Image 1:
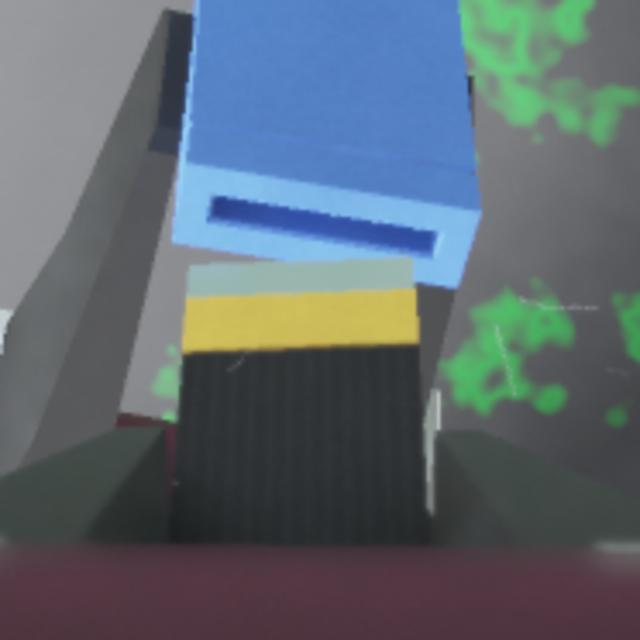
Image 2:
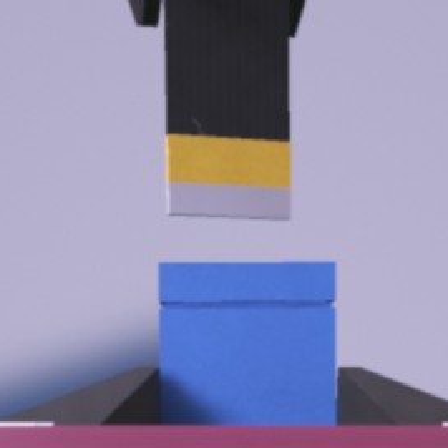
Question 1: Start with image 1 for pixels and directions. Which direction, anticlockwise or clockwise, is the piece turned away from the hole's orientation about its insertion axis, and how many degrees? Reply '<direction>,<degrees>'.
anticlockwise,14

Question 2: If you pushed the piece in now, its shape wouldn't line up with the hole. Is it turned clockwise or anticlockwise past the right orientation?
It's turned anticlockwise past it.

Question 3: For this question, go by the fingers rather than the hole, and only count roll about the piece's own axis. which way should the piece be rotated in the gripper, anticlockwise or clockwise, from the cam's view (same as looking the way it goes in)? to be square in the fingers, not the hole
clockwise

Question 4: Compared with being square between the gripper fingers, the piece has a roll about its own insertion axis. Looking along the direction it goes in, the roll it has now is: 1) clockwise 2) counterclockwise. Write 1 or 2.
2

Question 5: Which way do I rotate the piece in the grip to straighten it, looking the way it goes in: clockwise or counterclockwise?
clockwise

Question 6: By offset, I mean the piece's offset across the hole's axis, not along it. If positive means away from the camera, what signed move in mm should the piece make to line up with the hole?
+0.9 mm

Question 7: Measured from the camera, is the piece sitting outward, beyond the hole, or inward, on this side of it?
Inward

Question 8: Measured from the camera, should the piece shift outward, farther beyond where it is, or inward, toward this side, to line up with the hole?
Outward

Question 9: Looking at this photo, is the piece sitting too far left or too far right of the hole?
It's sitting too far left.
